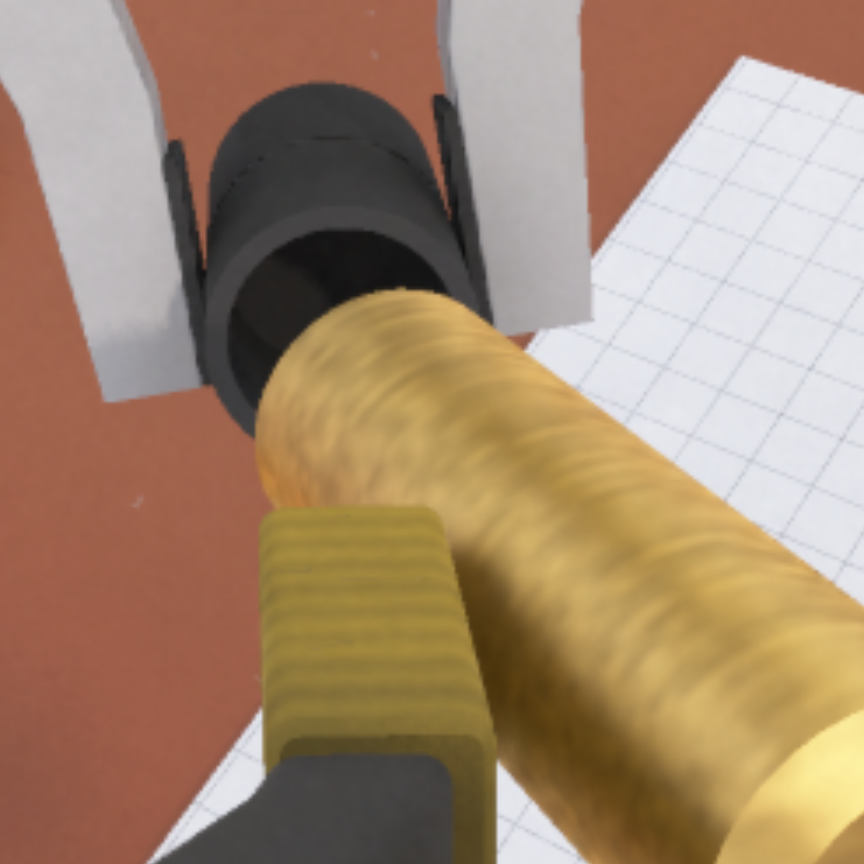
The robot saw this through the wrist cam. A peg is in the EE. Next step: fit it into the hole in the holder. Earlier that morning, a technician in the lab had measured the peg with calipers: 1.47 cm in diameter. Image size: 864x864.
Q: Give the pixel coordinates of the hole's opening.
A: (342, 339)

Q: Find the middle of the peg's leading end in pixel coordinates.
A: (371, 408)

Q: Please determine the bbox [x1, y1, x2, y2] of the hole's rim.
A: [226, 228, 458, 447]

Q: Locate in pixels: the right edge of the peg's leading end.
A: (462, 380)

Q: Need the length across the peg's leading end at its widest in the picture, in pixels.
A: 201

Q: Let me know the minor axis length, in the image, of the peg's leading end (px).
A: 171

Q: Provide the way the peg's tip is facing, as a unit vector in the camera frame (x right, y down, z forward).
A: [-0.32, -0.29, 0.90]

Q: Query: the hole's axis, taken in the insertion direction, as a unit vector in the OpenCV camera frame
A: [0.01, -0.28, 0.96]

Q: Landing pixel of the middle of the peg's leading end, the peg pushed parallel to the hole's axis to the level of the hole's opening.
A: (347, 266)

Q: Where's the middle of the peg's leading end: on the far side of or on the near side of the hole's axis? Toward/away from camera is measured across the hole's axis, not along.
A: near side

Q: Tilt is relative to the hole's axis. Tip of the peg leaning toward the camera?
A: Yes

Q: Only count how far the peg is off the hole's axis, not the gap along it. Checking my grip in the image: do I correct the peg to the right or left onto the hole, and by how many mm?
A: Left, 1.0 mm

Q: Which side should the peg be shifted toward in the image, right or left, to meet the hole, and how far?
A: Left, 1.0 mm

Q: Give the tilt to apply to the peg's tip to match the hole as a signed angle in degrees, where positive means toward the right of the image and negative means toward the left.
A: +19.0°

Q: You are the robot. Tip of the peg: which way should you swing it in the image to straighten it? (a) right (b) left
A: a
